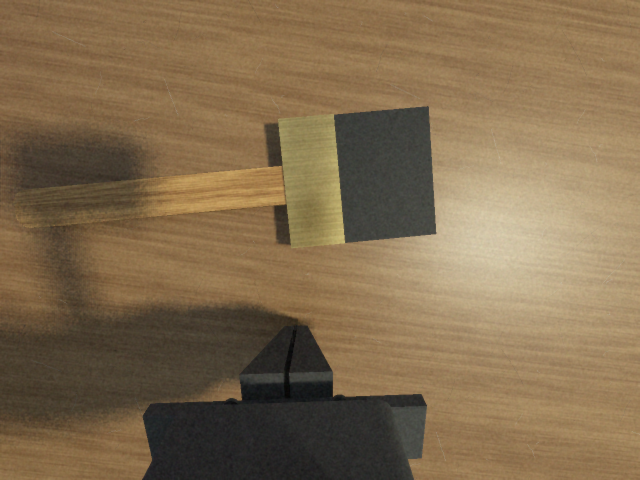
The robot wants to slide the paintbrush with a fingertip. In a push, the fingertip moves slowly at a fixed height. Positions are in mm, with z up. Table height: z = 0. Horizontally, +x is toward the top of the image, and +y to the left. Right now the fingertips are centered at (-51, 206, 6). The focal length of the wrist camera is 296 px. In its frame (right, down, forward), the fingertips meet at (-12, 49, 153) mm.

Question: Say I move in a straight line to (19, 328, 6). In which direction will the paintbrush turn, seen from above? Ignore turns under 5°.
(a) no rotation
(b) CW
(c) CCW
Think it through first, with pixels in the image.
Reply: The push goes from (296, 335) to (44, 199).
In the image, it goes mostly left.
The center of mass is at (283, 186).
The push's line passes below the center of mass.
Pushing left, below the center of mass, turns it clockwise.
Answer: b
